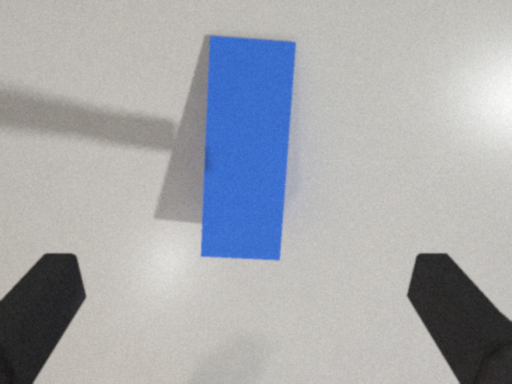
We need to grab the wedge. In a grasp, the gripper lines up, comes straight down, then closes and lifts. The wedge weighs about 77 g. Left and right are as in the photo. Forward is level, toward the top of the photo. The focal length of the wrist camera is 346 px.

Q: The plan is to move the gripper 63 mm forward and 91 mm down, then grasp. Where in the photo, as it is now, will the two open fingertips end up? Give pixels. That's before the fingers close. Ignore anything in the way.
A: [140, 40] and [351, 43]

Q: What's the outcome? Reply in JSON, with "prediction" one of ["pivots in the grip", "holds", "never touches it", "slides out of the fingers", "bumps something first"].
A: {"prediction": "never touches it"}

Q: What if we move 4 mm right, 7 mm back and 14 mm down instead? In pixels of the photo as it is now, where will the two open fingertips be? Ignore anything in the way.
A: [117, 266] and [400, 266]

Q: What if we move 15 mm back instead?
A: [92, 314] and [402, 312]

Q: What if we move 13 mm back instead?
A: [91, 311] and [402, 309]

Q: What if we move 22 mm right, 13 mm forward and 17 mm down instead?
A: [165, 209] and [461, 210]
